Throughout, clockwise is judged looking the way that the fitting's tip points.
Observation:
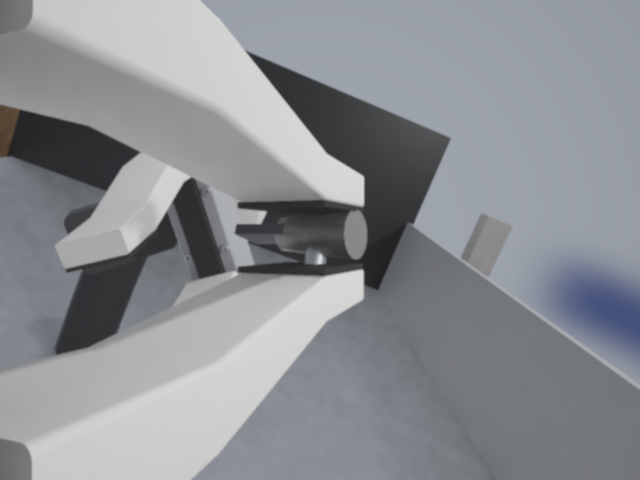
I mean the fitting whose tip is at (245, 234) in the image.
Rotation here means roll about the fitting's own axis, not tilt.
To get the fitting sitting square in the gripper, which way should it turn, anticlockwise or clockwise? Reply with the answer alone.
anticlockwise
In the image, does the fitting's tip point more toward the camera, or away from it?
away
